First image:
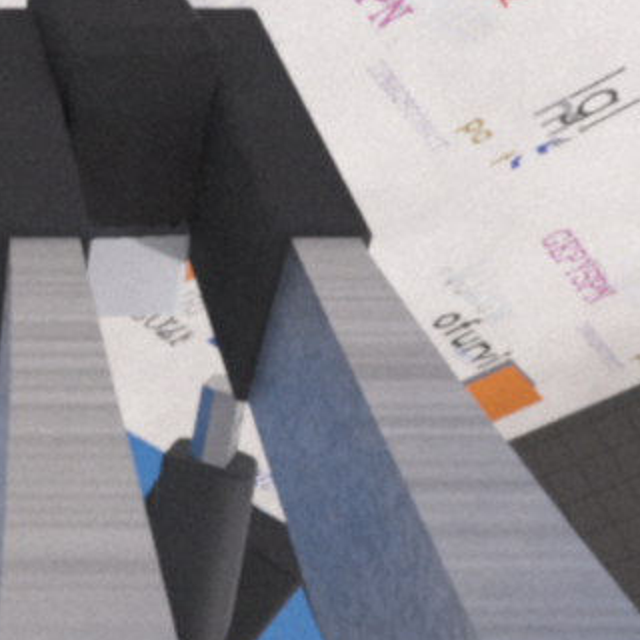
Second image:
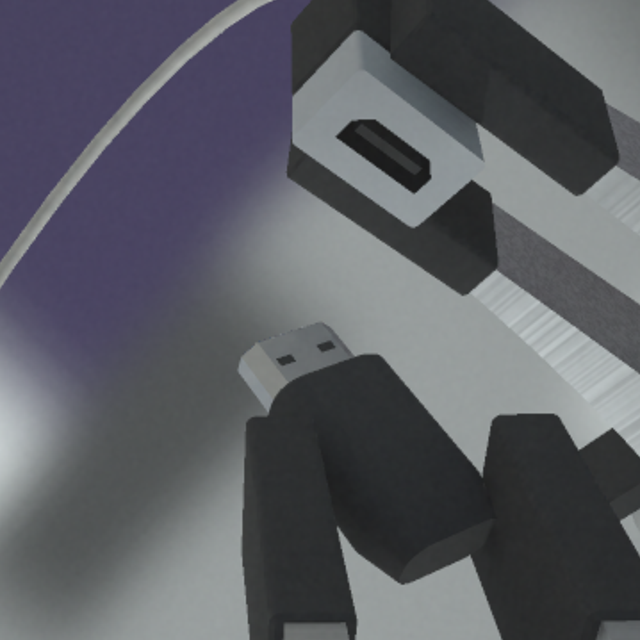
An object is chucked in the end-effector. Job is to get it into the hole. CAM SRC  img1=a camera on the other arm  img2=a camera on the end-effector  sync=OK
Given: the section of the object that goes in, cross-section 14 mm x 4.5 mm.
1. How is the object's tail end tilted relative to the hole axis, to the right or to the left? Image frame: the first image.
Left
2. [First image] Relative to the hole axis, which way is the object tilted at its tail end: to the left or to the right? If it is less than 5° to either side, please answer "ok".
ok
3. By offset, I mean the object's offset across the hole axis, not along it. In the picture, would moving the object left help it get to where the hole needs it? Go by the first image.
Yes
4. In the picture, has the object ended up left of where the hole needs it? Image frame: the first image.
No
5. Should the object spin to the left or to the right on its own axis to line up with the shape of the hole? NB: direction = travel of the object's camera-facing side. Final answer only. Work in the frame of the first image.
Right
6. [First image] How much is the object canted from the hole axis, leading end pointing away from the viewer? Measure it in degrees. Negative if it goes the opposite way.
33
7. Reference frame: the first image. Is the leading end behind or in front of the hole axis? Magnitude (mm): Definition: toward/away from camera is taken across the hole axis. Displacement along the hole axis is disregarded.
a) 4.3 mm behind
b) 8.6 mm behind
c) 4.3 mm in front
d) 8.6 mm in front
b
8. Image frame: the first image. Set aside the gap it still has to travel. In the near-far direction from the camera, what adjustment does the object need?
Move it nearer the camera.
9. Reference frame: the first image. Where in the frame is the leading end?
[226, 381]
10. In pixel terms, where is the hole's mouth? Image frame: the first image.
[90, 249]
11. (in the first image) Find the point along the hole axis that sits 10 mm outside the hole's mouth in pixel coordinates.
[83, 319]
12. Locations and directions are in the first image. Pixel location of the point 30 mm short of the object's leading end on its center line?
[180, 626]
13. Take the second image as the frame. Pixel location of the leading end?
[284, 342]
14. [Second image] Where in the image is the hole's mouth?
[388, 153]
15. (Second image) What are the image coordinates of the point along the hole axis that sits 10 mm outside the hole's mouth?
[394, 198]
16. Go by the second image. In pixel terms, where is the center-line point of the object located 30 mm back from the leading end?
[421, 516]
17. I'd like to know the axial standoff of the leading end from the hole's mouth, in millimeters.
22.5 mm
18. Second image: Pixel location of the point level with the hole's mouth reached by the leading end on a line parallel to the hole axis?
[284, 235]
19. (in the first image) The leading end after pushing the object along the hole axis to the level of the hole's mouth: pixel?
[254, 232]
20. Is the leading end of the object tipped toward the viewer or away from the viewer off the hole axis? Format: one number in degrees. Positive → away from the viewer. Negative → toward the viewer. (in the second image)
-12
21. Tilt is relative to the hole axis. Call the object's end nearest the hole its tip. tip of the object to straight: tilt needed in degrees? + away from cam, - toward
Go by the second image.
+12°
